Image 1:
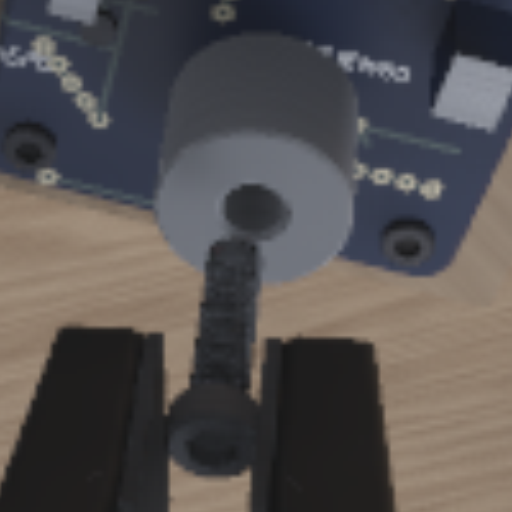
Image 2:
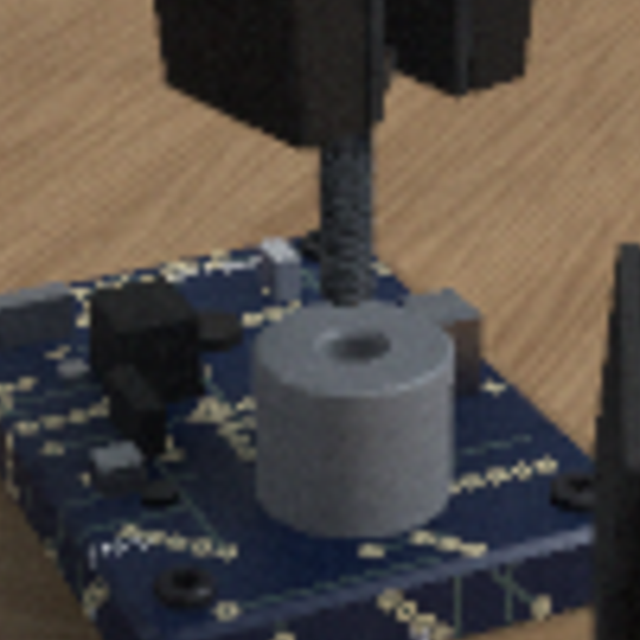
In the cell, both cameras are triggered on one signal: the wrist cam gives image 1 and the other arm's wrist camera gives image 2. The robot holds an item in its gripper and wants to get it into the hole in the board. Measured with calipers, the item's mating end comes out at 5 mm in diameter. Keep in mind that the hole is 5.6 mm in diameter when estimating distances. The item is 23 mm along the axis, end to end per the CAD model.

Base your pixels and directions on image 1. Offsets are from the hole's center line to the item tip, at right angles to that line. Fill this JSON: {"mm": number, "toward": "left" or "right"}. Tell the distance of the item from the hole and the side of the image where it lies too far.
{"mm": 1.1, "toward": "left"}

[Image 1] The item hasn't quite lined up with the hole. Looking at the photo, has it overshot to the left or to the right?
It has overshot to the left.

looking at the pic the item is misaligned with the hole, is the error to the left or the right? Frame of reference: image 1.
to the left
